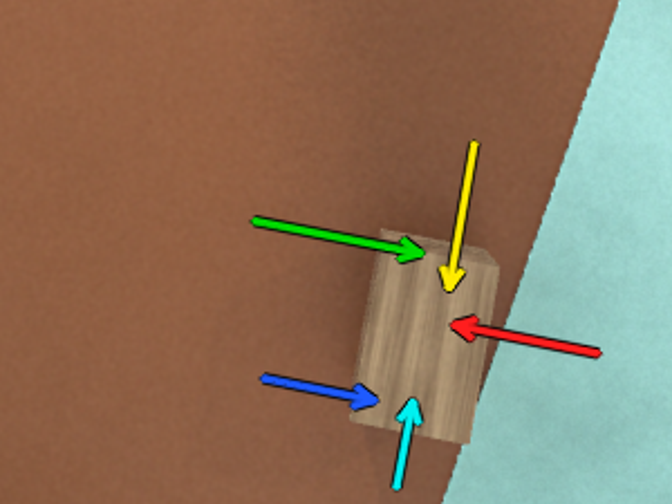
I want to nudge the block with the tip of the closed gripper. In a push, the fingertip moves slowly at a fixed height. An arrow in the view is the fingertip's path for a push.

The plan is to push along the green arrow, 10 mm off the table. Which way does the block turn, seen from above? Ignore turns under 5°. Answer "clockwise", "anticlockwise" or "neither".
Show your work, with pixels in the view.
The push goes from (255, 221) to (419, 253).
In the view, it goes mostly right.
The center of mass is at (421, 329). Projected to the push's height, it's at (420, 322).
The push's line passes above the center of mass.
Pushing right, above the center of mass, turns it clockwise.
Answer: clockwise
